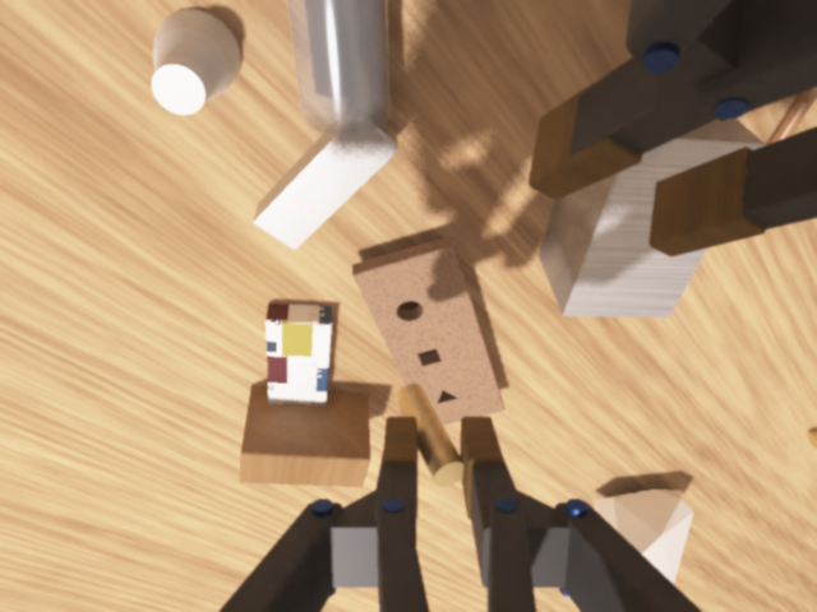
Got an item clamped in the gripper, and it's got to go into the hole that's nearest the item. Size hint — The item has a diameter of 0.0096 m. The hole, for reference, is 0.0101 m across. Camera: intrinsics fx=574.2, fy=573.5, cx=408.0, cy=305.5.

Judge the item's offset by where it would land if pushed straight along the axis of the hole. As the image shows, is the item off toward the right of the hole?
No
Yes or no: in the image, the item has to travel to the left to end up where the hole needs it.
No
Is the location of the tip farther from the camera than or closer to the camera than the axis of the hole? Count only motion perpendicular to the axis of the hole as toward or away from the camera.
Closer
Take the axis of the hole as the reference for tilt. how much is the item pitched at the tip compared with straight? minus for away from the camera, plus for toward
-6°
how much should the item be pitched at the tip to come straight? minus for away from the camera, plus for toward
+6°
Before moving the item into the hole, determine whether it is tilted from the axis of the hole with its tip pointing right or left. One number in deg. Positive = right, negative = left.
-16
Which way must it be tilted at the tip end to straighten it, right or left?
right
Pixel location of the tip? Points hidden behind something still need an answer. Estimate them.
[409, 395]
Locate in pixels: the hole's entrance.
[409, 311]
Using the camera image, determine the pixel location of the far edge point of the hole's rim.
[410, 320]
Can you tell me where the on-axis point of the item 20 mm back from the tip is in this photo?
[432, 440]
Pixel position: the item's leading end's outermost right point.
[423, 390]
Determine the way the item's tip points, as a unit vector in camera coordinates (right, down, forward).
[-0.34, -0.54, 0.77]
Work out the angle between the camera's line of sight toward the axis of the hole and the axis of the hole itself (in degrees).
43
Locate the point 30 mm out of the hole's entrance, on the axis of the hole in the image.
[417, 372]
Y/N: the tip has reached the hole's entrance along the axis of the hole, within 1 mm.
No
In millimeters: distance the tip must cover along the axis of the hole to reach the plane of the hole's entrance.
40.3 mm
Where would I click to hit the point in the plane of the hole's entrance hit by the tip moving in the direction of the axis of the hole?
[400, 309]
